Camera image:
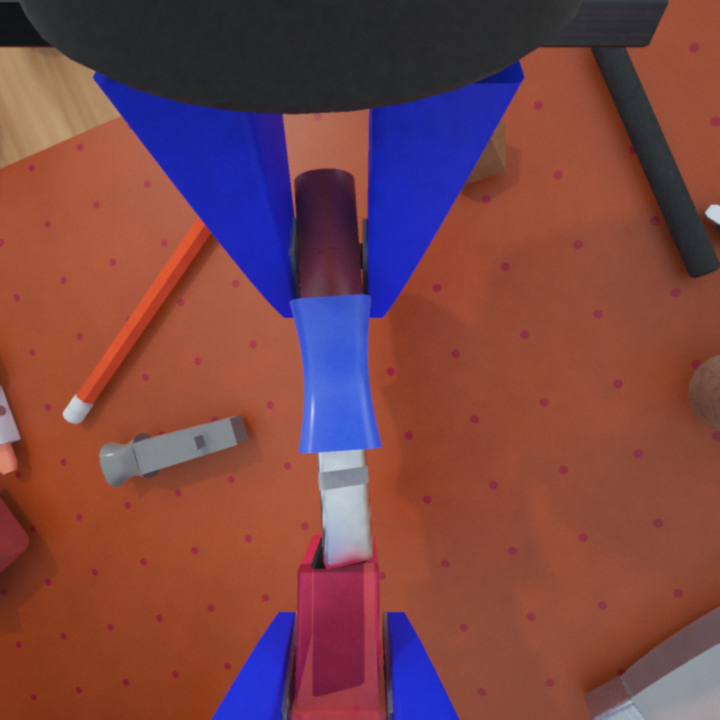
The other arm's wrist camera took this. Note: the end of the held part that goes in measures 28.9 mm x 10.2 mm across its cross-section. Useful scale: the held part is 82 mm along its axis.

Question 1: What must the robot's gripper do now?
Tilt the held part's rear end 4° to the right and 3° further from the camera, pivoting on its tip. Shift the held part 2.1 mm to the left and 2.2 mm further from the camera. Then slide it straight in.
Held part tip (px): (350, 547)
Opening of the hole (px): (341, 550)
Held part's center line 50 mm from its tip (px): (336, 331)
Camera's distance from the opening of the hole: 12.3 cm
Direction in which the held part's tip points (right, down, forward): [0.07, 0.99, -0.08]
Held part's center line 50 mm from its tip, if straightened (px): (350, 332)
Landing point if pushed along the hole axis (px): (350, 552)
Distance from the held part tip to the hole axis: 3.0 mm
